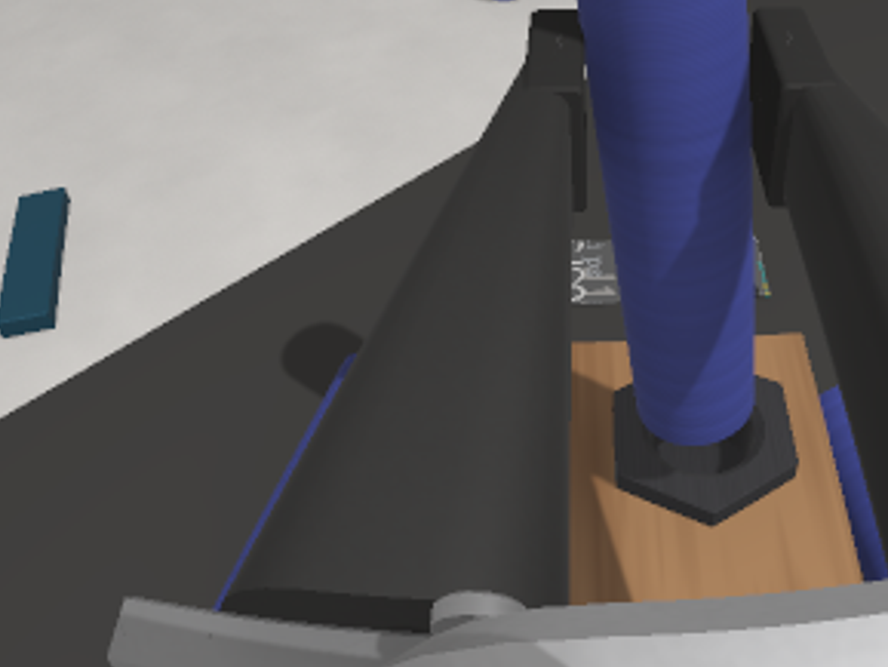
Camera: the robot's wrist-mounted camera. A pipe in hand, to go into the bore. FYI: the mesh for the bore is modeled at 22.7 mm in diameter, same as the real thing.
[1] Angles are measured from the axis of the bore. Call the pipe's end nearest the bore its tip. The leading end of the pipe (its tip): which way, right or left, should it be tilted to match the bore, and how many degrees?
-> Left, 6°
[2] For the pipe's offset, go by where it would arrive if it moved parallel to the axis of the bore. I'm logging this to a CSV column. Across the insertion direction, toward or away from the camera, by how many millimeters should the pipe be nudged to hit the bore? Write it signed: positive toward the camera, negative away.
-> -9.2
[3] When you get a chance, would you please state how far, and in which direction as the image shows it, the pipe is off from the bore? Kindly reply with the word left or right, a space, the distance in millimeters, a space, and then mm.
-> left 2.3 mm
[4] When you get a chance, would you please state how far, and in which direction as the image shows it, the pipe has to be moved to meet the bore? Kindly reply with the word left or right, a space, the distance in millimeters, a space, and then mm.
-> right 2.3 mm
